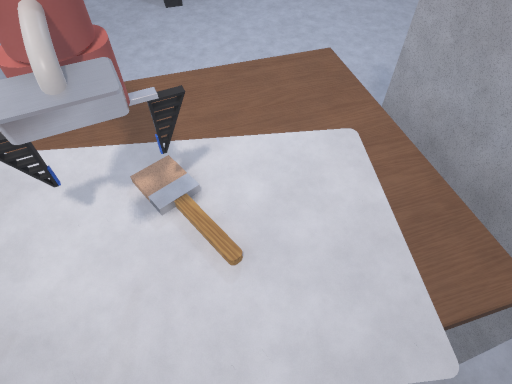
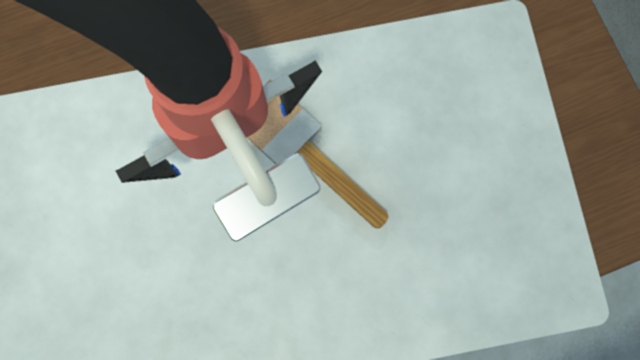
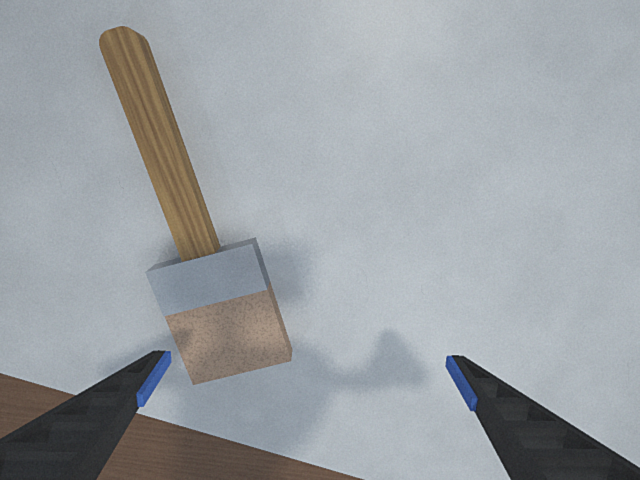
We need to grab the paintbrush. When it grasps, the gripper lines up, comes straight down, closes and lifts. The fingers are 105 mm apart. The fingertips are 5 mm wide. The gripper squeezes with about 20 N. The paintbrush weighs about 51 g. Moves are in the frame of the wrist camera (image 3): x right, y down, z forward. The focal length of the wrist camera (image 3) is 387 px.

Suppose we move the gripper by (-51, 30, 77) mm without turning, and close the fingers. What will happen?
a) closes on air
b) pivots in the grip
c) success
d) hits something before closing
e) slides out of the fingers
e
